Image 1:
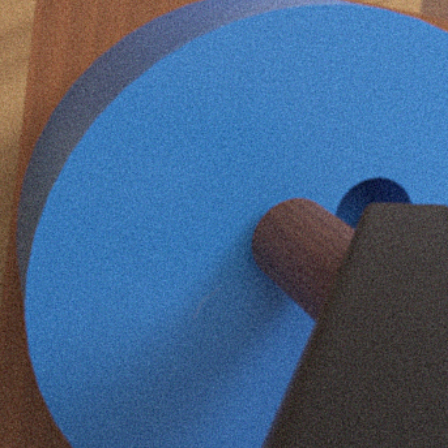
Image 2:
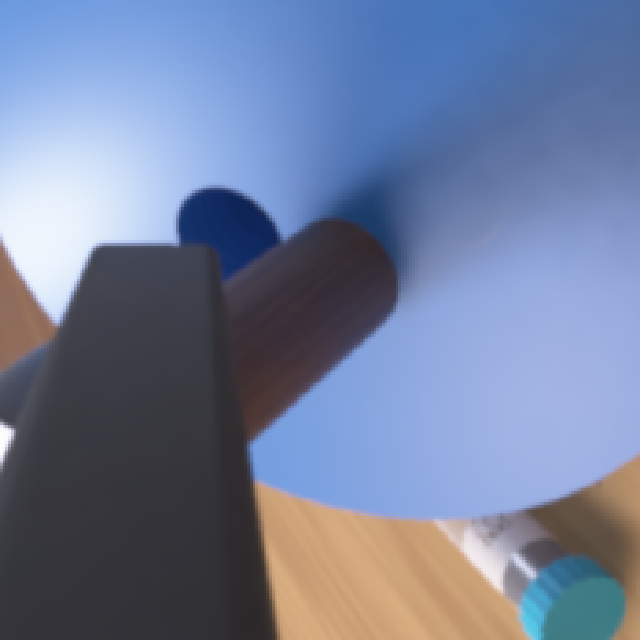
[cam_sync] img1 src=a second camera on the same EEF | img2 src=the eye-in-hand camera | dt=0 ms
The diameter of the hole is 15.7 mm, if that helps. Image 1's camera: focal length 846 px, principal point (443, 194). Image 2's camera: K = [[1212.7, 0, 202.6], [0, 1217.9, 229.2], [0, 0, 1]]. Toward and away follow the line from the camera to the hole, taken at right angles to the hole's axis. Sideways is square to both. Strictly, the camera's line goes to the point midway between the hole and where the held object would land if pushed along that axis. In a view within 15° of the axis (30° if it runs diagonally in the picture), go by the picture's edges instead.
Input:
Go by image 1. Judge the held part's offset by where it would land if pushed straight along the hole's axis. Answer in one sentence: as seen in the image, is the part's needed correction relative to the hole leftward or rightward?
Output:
Its needed correction is rightward.
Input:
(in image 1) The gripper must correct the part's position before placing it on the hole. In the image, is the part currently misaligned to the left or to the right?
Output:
To the left
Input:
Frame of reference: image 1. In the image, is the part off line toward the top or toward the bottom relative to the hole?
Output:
Toward the bottom
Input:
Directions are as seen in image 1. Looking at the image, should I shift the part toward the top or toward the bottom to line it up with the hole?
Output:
Shift it toward the top of the image.
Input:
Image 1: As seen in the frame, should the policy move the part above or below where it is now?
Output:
Above
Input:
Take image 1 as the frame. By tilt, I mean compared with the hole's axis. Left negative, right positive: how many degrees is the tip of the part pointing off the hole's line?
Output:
-7°
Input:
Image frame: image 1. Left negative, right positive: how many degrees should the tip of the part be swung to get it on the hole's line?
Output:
7°
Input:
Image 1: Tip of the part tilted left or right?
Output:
Left
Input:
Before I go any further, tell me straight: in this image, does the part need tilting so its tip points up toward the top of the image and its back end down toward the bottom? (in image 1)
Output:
No
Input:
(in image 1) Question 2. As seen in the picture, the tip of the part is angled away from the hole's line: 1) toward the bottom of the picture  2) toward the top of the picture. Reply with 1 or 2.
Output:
2
